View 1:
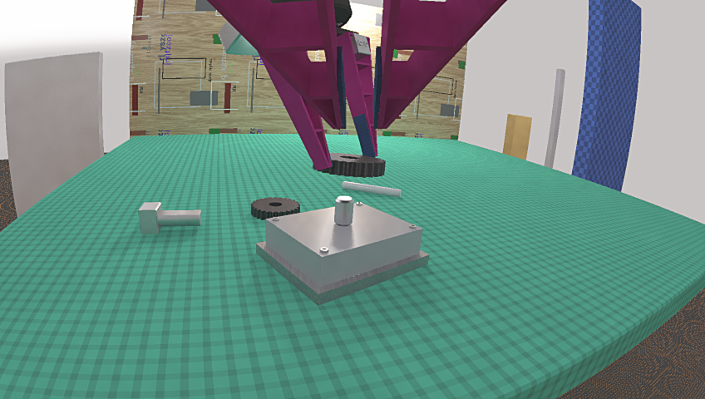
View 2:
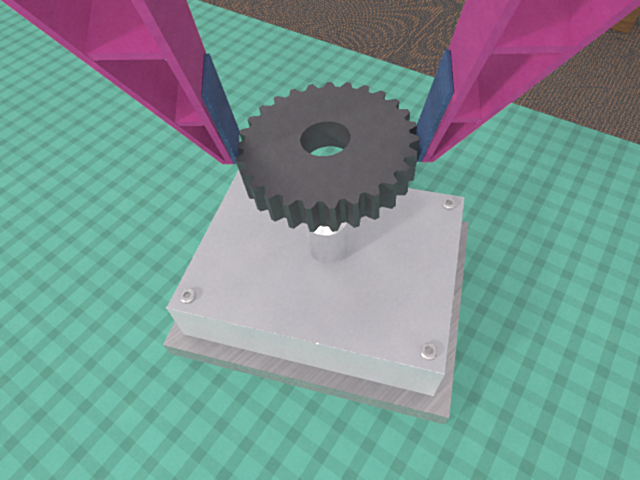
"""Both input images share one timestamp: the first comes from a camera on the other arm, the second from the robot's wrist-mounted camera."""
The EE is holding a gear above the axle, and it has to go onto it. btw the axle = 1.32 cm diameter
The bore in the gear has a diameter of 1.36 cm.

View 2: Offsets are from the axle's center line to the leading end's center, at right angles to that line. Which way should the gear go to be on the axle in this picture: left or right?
left

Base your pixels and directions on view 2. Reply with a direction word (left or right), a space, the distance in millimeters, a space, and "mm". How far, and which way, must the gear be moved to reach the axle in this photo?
left 1 mm

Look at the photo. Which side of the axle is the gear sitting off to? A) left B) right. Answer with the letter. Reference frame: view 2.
B

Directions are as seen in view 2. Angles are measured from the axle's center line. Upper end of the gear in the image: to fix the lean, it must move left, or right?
right

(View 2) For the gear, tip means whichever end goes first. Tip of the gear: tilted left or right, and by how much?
Right by 4°

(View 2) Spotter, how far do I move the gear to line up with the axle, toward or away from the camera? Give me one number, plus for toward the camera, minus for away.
+2 mm

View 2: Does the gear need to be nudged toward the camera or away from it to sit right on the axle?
Toward it

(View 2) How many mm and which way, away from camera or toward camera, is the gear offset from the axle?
2 mm away from the camera.
